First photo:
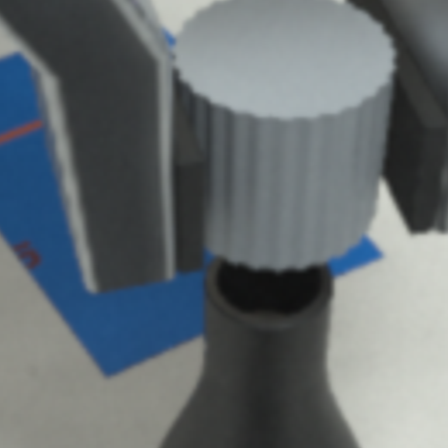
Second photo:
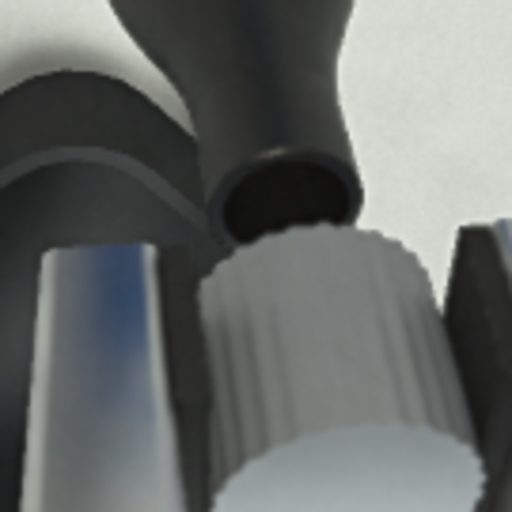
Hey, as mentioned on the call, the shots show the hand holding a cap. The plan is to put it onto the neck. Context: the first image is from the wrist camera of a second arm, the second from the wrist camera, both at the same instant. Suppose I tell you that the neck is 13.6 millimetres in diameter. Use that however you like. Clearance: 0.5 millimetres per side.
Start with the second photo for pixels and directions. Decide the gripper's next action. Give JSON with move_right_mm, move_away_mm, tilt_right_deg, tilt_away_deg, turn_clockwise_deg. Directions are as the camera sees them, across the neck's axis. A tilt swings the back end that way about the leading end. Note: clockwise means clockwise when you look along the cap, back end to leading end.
{"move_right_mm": -0.2, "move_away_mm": -0.2, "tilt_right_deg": 0, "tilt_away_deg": 0, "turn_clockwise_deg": 0}
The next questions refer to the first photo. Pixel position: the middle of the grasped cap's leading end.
(276, 198)
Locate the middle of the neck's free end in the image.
(269, 279)
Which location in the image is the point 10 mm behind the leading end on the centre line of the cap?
(280, 121)
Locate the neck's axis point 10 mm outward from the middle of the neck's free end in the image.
(272, 210)
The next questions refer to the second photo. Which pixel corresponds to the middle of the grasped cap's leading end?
(310, 312)
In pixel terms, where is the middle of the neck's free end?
(286, 209)
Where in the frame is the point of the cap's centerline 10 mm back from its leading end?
(330, 411)
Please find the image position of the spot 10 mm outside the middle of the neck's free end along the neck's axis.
(304, 295)
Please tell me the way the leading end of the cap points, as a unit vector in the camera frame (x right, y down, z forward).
[-0.05, -0.69, 0.73]
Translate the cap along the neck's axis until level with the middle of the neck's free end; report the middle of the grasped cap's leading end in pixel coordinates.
(289, 210)
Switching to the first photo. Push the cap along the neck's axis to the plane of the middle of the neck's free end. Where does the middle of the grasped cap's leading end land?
(272, 280)
